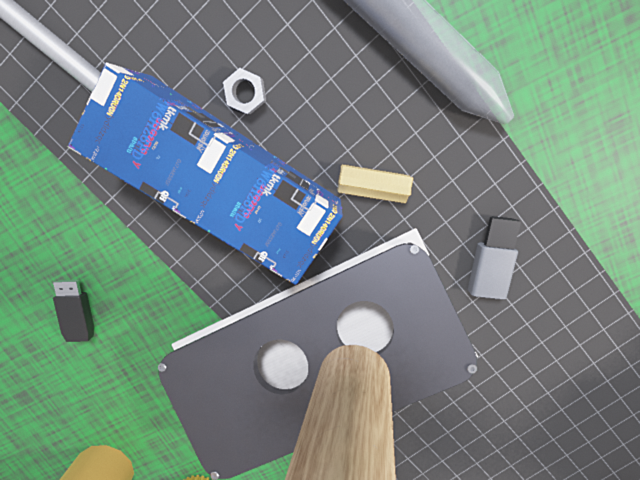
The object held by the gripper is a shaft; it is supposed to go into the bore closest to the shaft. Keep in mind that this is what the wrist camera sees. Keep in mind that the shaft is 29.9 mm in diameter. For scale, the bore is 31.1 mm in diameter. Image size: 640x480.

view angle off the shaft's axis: 26°

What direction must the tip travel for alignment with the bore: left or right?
right

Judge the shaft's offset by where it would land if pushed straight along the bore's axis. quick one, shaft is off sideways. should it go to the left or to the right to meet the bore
to the right
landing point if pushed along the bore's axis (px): x=359, y=344

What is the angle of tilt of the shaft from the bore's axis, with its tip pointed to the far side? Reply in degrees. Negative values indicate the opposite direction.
-5
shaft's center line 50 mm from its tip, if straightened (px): x=345, y=434
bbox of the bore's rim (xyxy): [336, 300, 393, 357]

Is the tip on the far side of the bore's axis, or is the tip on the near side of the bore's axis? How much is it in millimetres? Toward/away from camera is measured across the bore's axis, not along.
far side, 8.7 mm

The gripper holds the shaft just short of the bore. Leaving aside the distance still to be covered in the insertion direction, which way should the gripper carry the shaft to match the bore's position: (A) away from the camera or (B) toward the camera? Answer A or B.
B

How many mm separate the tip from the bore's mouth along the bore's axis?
Unclear from nearly end-on: probably 36 to 60 mm. A look from the side would settle it.
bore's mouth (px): x=364, y=329
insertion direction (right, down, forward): [0.12, -0.07, 0.99]
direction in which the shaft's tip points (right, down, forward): [0.13, -0.16, 0.98]
